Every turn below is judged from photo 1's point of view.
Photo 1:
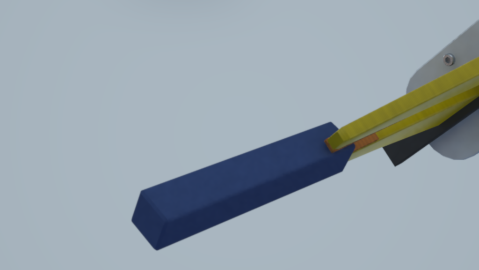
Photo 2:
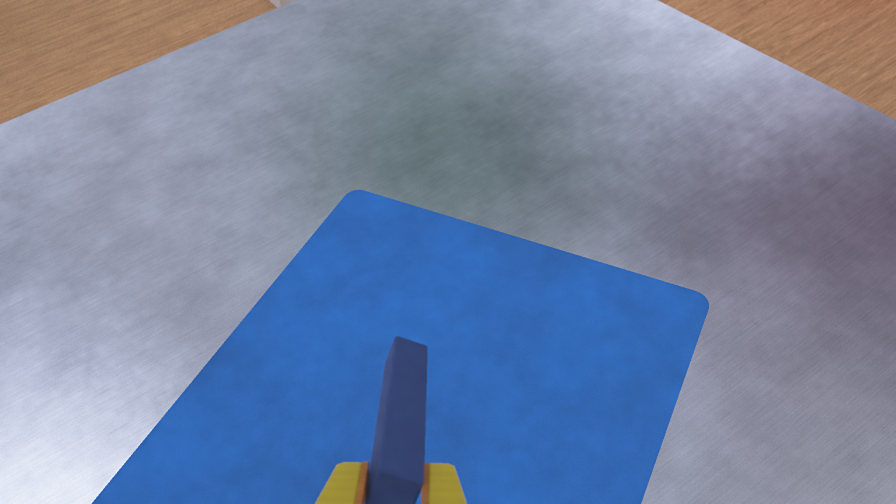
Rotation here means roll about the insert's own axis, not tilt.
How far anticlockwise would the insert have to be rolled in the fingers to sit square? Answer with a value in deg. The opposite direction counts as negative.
-19
